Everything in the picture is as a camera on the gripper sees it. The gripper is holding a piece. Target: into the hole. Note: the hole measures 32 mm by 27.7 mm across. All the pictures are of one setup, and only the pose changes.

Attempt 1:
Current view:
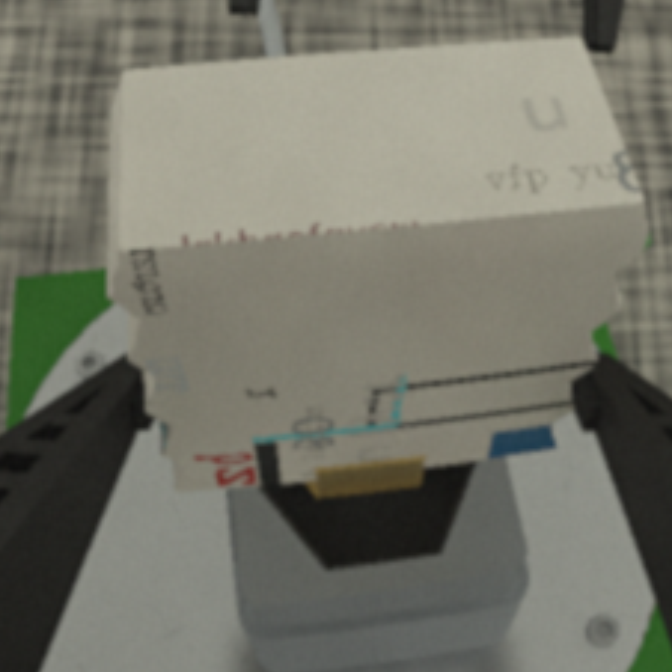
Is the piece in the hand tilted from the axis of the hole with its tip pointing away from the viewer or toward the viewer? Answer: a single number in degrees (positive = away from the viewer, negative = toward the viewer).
+1
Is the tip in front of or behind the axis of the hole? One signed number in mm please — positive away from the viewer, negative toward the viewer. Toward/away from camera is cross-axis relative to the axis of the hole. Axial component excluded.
+2
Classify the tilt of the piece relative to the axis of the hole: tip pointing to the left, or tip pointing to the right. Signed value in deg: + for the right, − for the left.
-3
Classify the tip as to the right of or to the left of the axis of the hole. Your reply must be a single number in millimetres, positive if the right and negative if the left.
-2

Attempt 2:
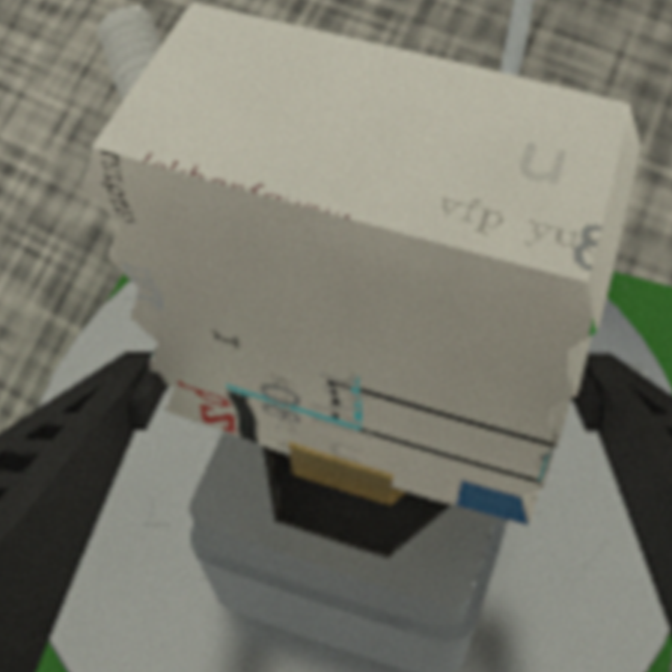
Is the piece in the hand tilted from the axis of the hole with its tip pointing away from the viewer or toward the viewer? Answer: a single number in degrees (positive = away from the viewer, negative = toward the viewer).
0
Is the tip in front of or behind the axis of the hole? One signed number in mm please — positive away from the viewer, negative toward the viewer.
+1
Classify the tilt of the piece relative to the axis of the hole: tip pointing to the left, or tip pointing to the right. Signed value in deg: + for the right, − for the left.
0
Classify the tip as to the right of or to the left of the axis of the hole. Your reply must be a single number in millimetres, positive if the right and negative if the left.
+1

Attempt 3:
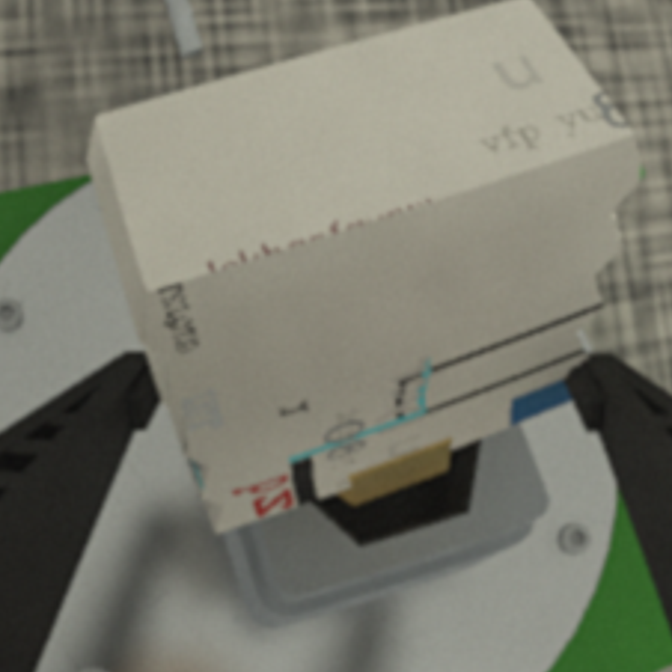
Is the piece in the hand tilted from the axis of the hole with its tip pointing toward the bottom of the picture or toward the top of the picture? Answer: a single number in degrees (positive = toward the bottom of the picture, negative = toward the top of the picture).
+10
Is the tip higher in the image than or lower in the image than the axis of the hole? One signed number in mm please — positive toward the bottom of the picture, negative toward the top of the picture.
0
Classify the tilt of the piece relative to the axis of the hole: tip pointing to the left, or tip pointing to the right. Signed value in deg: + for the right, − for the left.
+10
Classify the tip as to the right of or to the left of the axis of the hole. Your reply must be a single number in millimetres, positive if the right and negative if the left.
-3

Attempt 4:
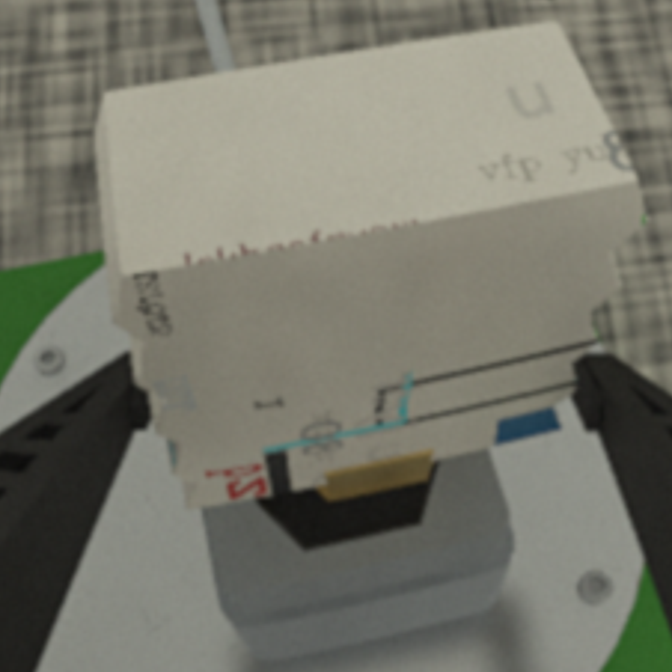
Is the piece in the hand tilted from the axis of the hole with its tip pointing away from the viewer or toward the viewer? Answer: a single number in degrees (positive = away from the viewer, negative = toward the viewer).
0
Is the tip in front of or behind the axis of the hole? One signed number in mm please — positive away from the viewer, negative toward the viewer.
+1
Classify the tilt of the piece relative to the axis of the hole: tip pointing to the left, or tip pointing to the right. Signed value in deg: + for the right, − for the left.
-3
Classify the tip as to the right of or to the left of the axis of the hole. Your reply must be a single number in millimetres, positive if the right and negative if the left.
+3

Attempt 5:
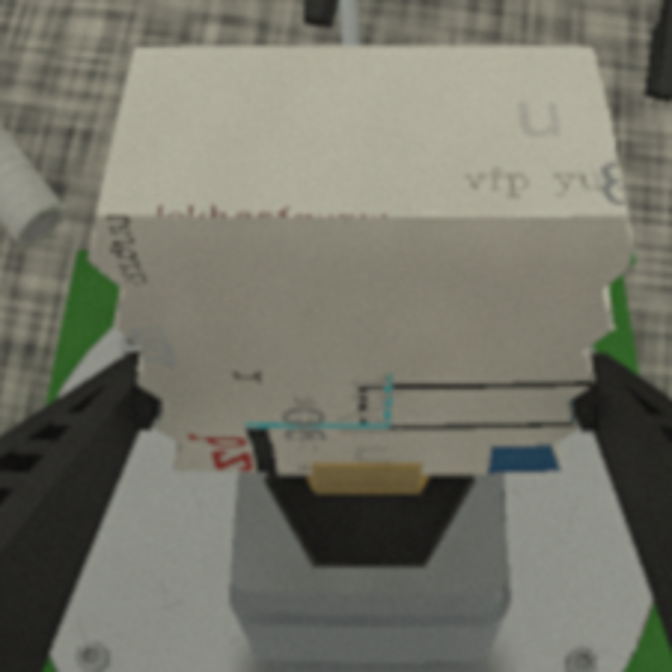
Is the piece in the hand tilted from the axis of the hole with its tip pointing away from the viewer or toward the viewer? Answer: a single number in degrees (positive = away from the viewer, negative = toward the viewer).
0
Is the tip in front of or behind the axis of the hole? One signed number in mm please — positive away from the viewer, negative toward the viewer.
0
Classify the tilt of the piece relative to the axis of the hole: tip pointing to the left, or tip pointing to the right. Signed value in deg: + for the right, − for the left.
0
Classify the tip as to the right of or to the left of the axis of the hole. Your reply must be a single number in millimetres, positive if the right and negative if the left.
0

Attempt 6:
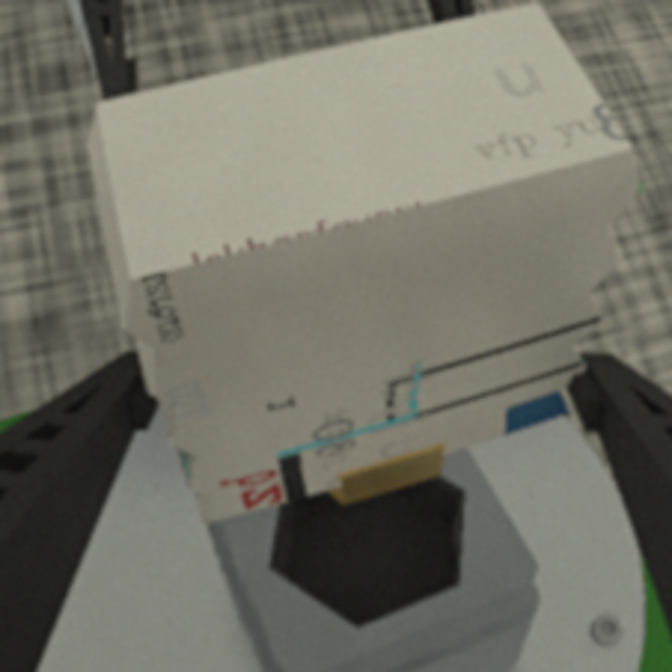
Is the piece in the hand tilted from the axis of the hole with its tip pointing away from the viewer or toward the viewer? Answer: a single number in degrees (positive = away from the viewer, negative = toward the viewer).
+6
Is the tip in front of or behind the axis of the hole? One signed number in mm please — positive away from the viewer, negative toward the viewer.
+5
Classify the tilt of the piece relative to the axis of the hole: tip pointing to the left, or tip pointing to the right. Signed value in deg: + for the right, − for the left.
0
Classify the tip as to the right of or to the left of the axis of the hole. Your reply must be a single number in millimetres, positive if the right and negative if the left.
0

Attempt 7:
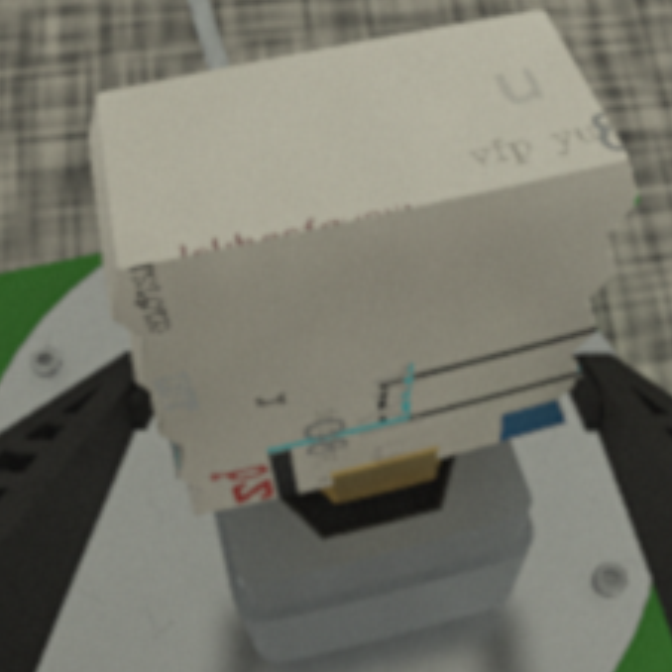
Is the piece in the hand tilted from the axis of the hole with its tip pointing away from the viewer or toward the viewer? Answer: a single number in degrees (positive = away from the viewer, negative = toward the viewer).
0
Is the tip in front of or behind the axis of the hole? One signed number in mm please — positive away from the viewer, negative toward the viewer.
0
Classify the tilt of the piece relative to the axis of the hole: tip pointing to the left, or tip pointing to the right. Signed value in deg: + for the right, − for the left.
0
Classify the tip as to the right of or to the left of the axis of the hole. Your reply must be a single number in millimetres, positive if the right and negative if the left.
+1

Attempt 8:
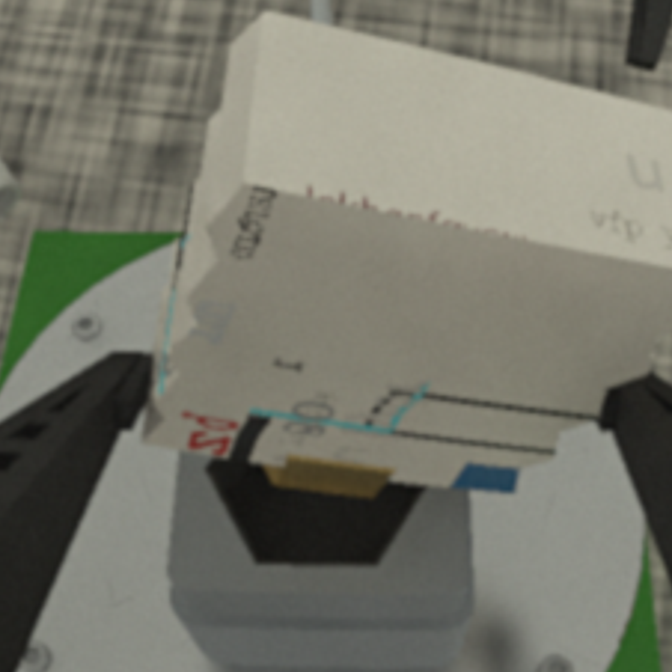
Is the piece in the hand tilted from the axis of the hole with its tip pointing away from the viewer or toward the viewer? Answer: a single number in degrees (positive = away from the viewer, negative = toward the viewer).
+3
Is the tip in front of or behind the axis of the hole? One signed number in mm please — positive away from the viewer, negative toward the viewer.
+4
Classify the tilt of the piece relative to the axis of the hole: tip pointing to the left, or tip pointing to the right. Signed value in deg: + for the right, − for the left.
-18
